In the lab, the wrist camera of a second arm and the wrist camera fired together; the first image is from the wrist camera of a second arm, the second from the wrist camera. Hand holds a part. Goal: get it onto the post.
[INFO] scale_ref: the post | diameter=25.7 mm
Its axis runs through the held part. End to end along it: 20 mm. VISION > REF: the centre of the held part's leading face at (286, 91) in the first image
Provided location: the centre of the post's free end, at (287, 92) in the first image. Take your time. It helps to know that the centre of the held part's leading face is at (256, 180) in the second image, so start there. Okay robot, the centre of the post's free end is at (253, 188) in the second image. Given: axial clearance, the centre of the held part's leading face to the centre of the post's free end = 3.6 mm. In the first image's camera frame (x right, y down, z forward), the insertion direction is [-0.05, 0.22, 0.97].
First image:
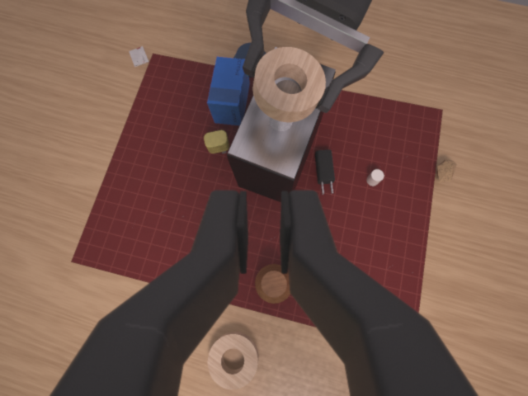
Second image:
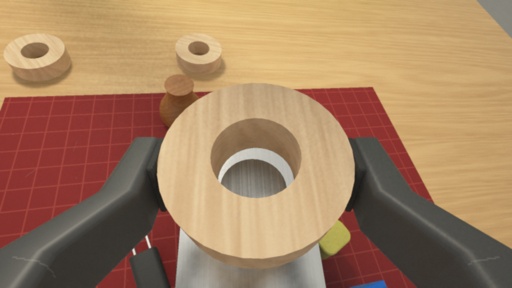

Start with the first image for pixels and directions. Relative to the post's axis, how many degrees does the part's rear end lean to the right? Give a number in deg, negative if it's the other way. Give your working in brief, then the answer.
Leading end at (286, 91)
10 mm back along its center line: (288, 85)
If it were straight, that would be at (287, 84)
The difference has a component of 0.8 px to the right
At about 1.14 px/mm, that's 0.8 / 1.14 = 0.7 mm
Its rear end leans asin(0.7 / 10) = 4° that way, so its leading end points to the left
Answer: 4
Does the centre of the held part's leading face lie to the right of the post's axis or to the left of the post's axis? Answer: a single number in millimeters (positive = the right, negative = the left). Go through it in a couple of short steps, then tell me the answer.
Leading end at (286, 91), post at (287, 92)
Gap along the axis ≈ 3.6 mm
Pushed straight on, it lands at (285, 93)
Its miss has a component of 1.1 px to the left
Scale that way ≈ 1.09 px/mm
Offset = 1.1 / 1.09 = 1.0 mm
Answer: -1.0
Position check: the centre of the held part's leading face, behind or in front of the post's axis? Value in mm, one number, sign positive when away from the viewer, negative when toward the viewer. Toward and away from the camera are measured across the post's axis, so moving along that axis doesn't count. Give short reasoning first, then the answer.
The first image: leading end at (286, 91), post at (287, 92)
The second image: leading end at (256, 180), post at (253, 188)
Let g be the gap along the axis, d the offset away from the first image's camera, and s the offset to the right in the first image
s ≈ -1.0 mm
In the first image it looks 0.7 mm out along the axis: 0.53 g + 0.84 d = 0.7
In the second image it looks 3.0 mm out along the axis: 0.39 g - 0.86 d - 0.33 s = 3.0
Solving: g = 3.6 mm, d = -1.5 mm
Answer: -1.5
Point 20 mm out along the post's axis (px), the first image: (290, 79)
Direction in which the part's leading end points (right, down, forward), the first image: [-0.12, 0.20, 0.97]
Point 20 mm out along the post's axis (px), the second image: (257, 163)
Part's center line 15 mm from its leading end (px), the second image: (256, 162)
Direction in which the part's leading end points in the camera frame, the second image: [0.00, 0.52, 0.85]
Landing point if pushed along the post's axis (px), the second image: (255, 184)
